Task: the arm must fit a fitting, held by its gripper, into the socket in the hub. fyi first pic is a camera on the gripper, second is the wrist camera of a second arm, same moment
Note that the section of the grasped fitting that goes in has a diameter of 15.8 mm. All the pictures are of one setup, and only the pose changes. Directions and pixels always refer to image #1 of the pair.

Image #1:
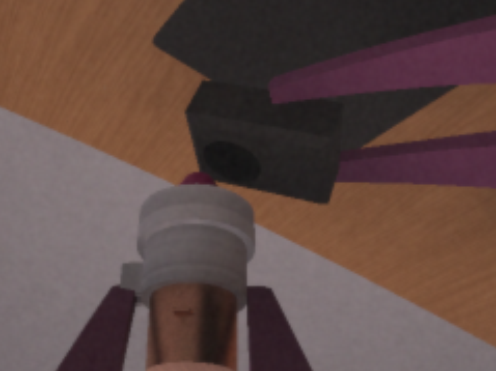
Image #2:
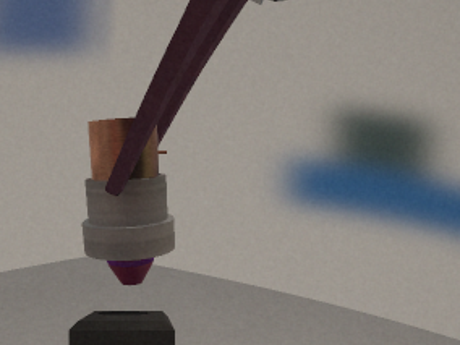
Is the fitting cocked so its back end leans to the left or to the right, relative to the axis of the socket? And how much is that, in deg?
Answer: right, 18 deg
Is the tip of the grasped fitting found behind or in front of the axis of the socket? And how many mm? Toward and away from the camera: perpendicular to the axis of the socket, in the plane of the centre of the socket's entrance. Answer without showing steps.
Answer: in front, 0.2 mm
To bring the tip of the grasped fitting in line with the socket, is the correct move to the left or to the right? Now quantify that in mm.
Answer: right, 6.3 mm
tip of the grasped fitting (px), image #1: (198, 180)

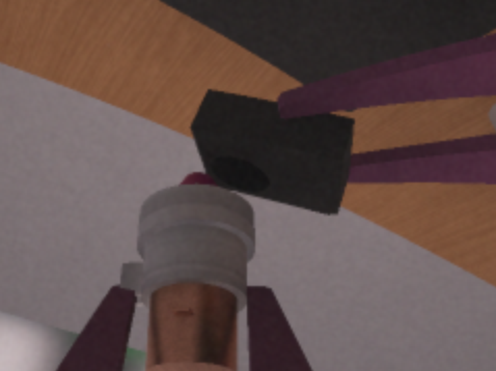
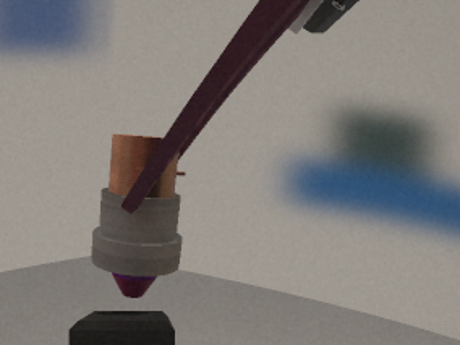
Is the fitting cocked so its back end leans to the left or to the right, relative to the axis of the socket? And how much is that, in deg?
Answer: right, 17 deg
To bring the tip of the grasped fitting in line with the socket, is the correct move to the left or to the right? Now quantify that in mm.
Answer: right, 9.9 mm
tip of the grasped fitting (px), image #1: (198, 180)

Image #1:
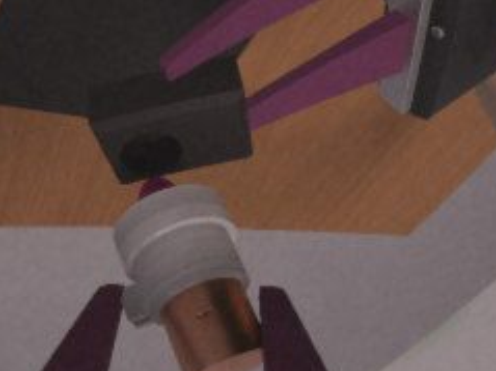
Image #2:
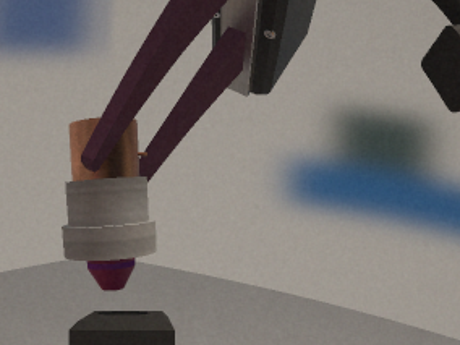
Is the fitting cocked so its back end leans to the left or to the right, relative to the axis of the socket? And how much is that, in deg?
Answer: right, 13 deg
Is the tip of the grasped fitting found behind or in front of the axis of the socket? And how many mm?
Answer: behind, 3.6 mm
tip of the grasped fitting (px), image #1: (153, 186)
